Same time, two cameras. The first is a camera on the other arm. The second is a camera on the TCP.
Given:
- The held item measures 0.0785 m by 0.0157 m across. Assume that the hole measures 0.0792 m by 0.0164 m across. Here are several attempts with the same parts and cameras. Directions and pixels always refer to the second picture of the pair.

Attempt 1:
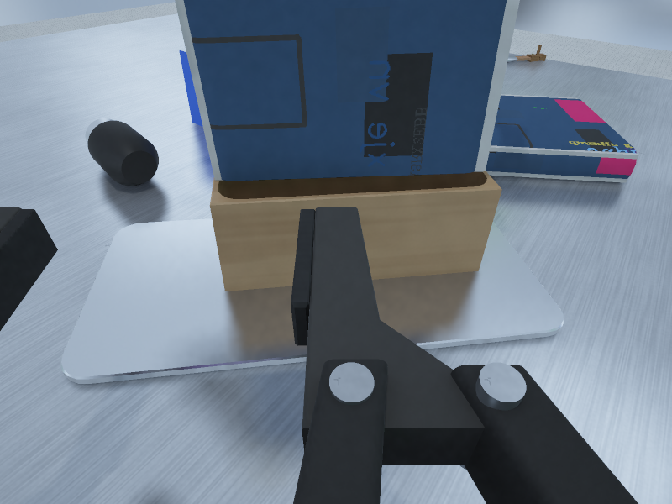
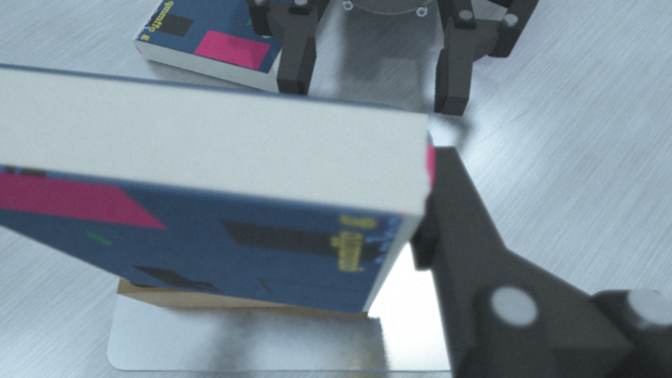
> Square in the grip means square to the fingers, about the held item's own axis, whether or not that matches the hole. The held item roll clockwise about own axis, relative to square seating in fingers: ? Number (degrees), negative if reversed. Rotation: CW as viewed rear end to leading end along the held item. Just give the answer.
7

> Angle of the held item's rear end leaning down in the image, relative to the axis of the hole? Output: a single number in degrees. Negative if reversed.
0
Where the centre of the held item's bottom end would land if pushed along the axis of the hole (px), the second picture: [251, 274]
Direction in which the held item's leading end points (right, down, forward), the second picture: [0.00, 0.41, 0.91]

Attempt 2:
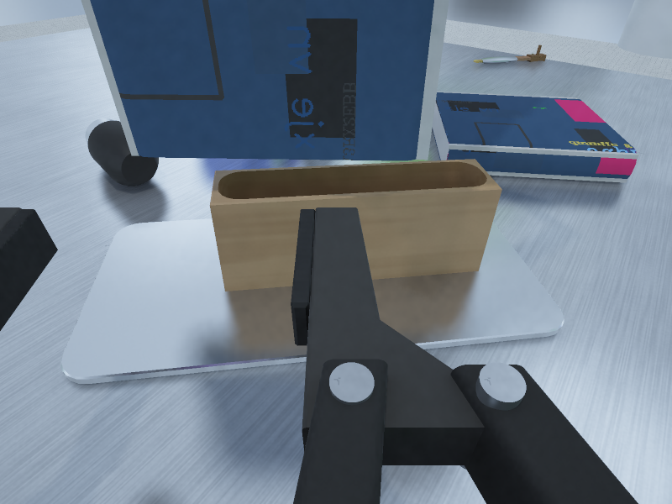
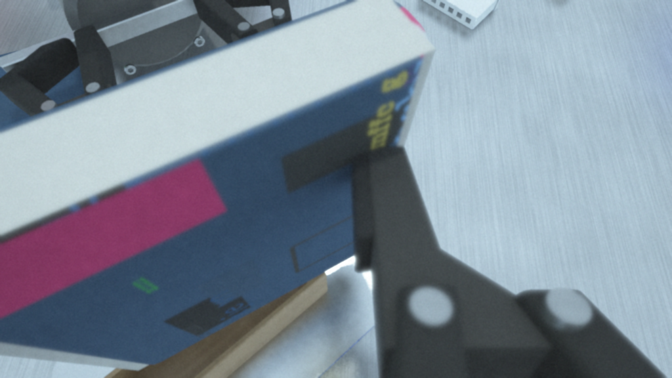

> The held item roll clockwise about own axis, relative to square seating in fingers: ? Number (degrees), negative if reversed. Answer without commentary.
-30

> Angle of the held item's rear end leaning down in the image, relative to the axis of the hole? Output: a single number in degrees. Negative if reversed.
-2
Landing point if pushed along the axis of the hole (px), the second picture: [262, 288]
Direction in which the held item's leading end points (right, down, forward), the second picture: [-0.02, 0.45, 0.89]

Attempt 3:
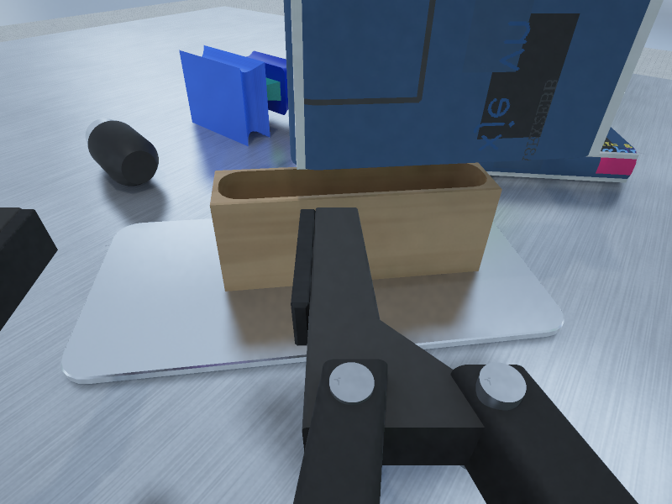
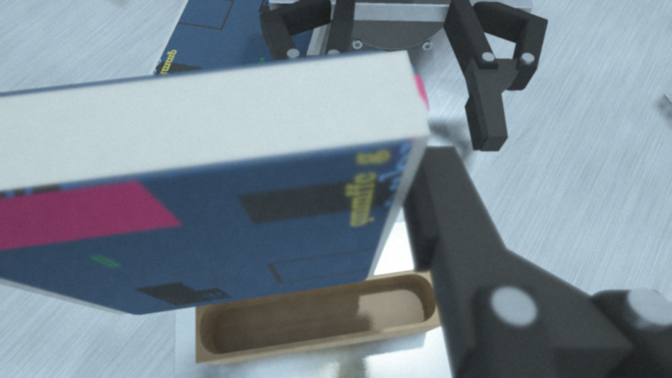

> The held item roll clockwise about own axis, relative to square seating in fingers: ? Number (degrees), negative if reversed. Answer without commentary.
-8

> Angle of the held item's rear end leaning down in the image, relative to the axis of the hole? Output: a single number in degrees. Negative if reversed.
0
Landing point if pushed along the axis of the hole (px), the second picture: [257, 282]
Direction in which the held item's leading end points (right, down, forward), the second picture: [0.00, 0.41, 0.91]
